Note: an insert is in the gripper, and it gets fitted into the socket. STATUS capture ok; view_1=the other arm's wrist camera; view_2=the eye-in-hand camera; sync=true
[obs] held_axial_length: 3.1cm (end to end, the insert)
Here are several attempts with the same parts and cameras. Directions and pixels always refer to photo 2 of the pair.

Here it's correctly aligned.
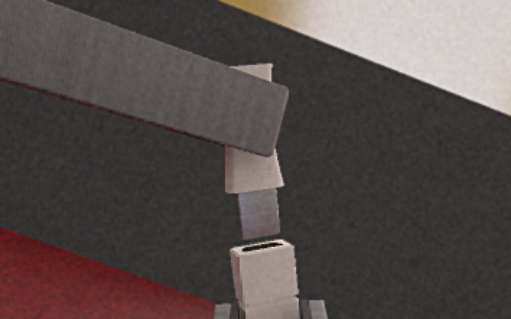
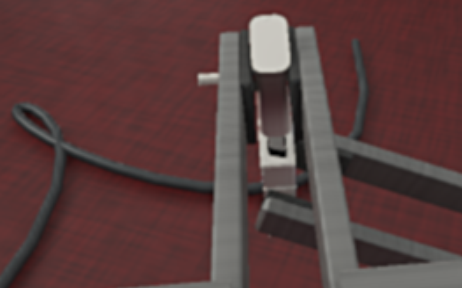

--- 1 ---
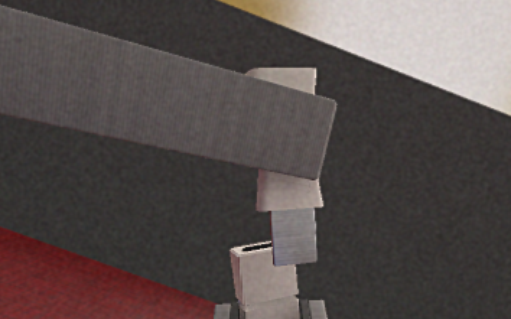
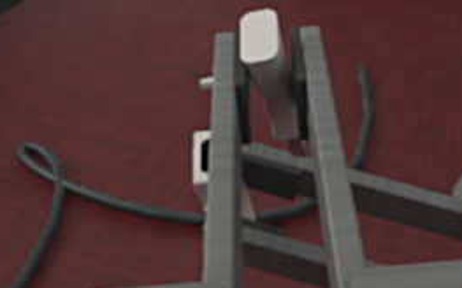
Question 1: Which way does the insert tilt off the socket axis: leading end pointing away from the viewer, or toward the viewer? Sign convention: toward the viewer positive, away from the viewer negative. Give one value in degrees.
6
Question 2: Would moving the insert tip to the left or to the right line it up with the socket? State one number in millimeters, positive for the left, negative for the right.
17.1
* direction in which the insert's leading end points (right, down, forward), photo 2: [0.21, 0.66, 0.72]

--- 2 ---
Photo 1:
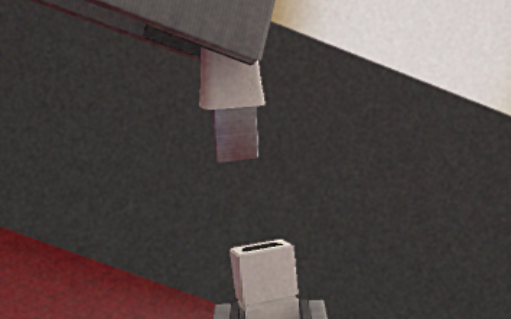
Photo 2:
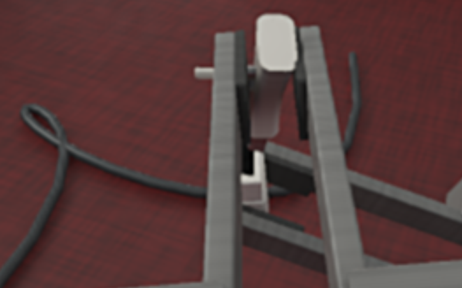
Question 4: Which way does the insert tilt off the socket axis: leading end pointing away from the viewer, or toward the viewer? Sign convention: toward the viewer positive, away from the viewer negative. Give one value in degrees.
0
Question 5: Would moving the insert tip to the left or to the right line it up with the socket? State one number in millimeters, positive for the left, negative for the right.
2.6
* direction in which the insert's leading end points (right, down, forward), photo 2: [-0.15, 0.59, 0.79]
